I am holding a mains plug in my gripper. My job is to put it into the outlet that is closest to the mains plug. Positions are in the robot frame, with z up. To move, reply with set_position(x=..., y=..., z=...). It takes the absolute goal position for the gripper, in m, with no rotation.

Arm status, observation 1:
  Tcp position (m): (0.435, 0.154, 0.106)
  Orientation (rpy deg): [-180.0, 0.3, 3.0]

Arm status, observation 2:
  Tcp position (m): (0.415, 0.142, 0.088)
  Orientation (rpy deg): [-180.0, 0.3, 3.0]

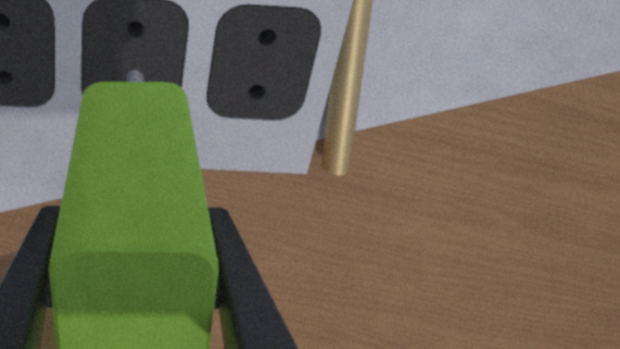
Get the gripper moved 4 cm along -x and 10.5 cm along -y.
set_position(x=0.375, y=0.037, z=0.088)
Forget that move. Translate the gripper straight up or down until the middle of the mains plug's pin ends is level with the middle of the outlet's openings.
set_position(x=0.415, y=0.142, z=0.062)
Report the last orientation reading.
[-180.0, 0.3, 3.0]
